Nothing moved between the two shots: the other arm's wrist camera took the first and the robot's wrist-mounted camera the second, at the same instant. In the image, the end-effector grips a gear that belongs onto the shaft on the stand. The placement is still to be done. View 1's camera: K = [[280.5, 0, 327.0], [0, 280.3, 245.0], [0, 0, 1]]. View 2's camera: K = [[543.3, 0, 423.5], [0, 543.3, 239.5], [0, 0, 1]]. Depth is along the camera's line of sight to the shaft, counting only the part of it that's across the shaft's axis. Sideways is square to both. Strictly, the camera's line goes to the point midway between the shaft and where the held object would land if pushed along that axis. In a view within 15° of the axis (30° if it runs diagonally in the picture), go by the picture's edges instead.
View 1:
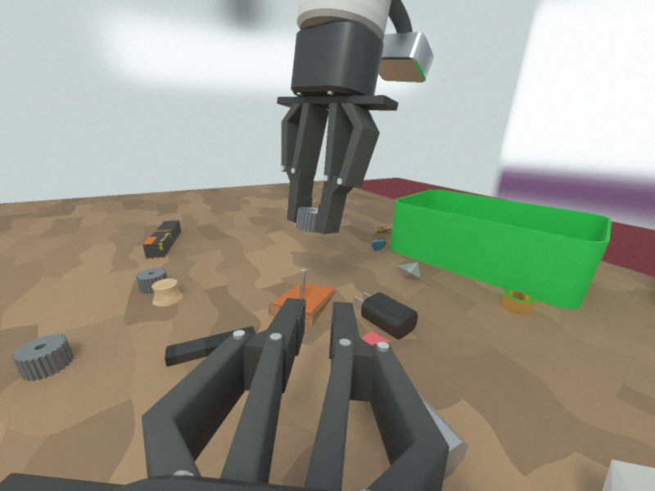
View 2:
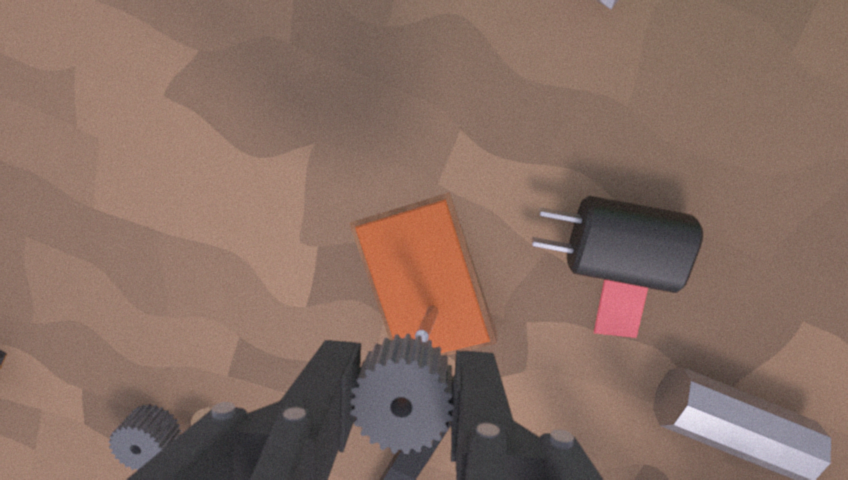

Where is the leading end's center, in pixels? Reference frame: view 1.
(310, 228)
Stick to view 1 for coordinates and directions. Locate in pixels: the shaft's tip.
(303, 269)
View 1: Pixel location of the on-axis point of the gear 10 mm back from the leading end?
(312, 218)
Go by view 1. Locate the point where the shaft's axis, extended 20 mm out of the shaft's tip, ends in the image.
(304, 249)
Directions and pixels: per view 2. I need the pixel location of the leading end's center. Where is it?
(407, 377)
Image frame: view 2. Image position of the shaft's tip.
(421, 337)
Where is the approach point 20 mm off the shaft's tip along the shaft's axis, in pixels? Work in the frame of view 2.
(411, 360)
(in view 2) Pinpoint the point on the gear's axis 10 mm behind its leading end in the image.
(403, 393)
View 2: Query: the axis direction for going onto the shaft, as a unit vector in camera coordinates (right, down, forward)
[0.16, -0.21, 0.97]
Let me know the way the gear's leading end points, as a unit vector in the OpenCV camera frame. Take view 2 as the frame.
[0.06, -0.21, 0.98]
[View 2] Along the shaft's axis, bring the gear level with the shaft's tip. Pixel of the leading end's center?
(427, 328)
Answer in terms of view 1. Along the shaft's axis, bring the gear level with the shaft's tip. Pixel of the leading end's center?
(307, 269)
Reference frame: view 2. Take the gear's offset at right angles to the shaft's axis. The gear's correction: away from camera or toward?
Away from the camera.
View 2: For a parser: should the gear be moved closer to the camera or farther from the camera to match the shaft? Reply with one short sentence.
It should be moved farther from the camera.
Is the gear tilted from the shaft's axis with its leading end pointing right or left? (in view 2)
left
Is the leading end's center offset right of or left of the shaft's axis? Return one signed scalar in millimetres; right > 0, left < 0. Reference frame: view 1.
4.2
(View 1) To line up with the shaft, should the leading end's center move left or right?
left
